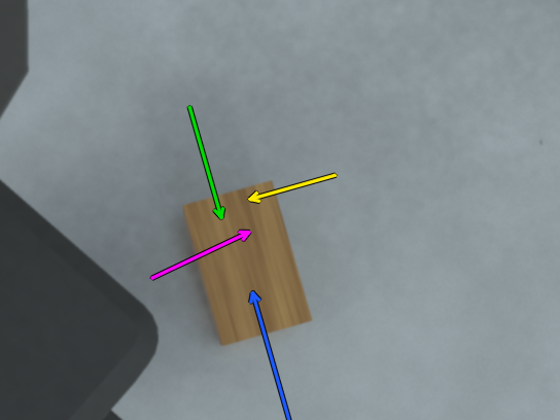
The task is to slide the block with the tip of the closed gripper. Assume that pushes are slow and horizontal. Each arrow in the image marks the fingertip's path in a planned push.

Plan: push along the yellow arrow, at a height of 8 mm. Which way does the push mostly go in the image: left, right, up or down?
left

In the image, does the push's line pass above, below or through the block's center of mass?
Above it

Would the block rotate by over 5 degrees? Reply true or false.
true
